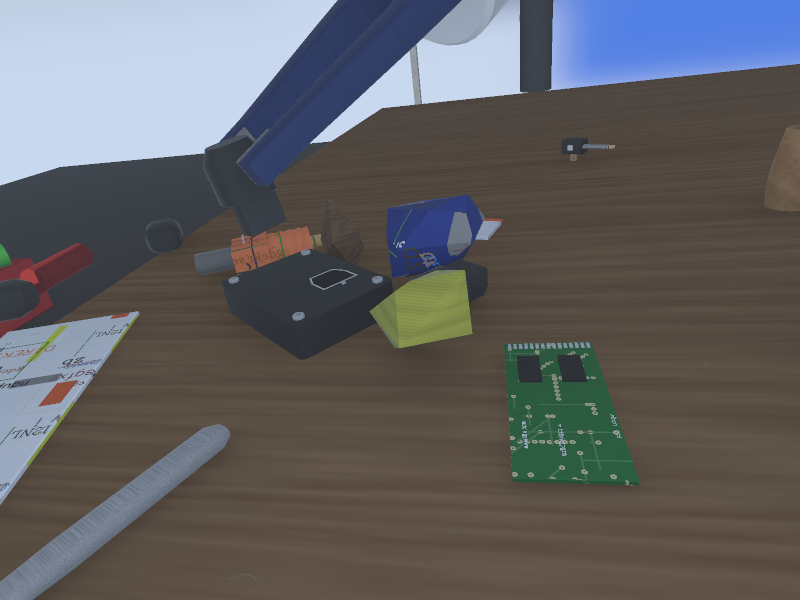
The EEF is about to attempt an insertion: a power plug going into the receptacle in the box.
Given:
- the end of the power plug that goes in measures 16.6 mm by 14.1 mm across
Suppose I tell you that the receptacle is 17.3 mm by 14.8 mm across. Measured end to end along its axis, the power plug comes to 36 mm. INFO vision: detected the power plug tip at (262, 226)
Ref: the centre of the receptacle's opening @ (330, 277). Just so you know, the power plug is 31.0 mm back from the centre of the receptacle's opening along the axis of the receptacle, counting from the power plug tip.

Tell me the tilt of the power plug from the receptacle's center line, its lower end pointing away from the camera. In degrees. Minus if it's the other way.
1
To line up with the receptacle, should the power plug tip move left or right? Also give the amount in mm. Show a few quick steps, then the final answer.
Lower end at (262, 226), receptacle at (330, 277)
Gap along the axis ≈ 31.0 mm
Pushed straight in, it lands at (279, 293)
Its miss has a component of 53.9 px left
Scale that way ≈ 2.24 px/mm
Offset = 53.9 / 2.24 = 24.1 mm
So: Right, 24.1 mm
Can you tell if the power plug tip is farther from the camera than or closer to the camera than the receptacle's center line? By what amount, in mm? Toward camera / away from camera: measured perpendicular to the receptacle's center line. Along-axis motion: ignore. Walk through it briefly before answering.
Lower end at (262, 226), receptacle at (330, 277)
Gap along the axis ≈ 31.0 mm
Pushed straight in, it lands at (279, 293)
Its miss has a component of 4.3 px closer to the camera
Scale that way ≈ 0.87 px/mm
Offset = 4.3 / 0.87 = 4.9 mm
So: Closer, 4.9 mm
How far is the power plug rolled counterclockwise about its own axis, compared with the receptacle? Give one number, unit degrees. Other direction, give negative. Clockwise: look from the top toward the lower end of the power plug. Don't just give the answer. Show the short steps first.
Across its lower end, its midline runs from (245, 235) to (278, 218)
Matched to the receptacle, that would run from (245, 235) to (278, 218)
So it's rolled about 0°
So: 0
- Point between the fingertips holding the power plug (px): (234, 171)
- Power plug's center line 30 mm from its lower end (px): (232, 157)
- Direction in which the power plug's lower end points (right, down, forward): [0.26, 0.84, 0.48]
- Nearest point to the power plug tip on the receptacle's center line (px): (318, 213)
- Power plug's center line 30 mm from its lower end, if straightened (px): (244, 153)
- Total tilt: 9 deg
